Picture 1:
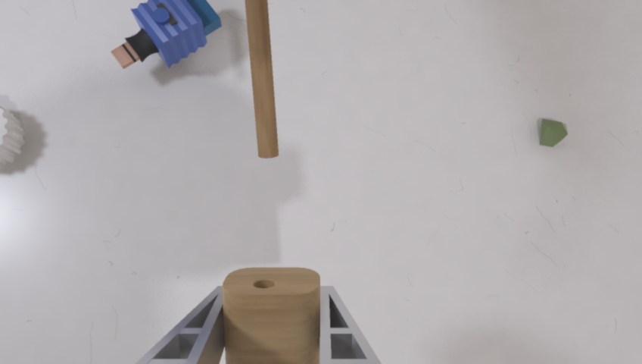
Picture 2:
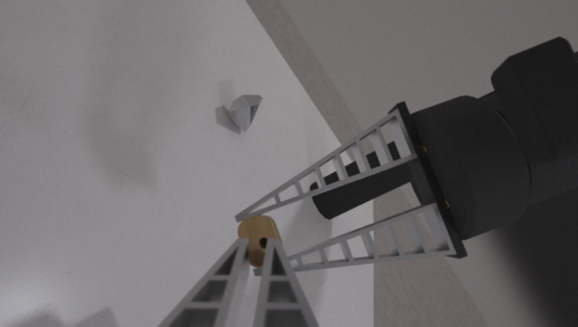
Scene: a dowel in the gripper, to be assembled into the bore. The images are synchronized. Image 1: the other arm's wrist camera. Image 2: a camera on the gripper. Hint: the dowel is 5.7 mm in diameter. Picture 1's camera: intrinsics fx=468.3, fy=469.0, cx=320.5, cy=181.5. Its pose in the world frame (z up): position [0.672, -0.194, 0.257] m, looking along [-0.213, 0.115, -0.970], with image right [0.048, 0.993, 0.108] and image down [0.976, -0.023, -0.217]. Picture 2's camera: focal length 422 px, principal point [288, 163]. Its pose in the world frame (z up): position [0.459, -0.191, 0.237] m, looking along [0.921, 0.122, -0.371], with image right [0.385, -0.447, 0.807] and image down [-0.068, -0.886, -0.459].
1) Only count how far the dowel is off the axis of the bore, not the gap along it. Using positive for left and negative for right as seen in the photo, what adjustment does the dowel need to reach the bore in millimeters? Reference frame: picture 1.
+2 mm
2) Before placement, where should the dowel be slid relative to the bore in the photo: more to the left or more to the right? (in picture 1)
It should be slid more to the left.
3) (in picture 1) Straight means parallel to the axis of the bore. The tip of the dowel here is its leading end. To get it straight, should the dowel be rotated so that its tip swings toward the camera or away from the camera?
Toward the camera
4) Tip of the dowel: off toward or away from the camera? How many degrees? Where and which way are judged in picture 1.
Away, 7°
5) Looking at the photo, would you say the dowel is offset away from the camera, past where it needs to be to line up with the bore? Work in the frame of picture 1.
Yes
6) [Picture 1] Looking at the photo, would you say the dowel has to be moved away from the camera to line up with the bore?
No
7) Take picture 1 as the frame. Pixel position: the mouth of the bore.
[264, 283]
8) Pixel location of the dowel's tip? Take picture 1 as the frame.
[268, 155]
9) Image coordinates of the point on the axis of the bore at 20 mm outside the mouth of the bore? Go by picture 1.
[262, 217]
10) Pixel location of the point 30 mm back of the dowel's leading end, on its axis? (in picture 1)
[259, 43]
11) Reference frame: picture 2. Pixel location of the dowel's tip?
[253, 245]
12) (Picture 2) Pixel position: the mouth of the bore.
[263, 243]
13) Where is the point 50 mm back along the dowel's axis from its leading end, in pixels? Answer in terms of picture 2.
[256, 254]
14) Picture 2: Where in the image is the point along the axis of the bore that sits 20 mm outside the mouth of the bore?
[260, 245]
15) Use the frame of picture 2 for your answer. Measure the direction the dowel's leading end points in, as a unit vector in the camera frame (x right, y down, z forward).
[-0.10, 0.13, 0.99]
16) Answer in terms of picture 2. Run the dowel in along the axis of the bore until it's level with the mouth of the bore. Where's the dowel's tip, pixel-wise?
[260, 240]
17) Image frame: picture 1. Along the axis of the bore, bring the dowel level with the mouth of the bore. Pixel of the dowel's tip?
[271, 281]
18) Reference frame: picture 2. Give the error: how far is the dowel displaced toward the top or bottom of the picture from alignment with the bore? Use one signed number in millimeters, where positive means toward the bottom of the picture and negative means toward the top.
-1 mm
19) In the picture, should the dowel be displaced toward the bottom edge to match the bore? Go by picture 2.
Yes
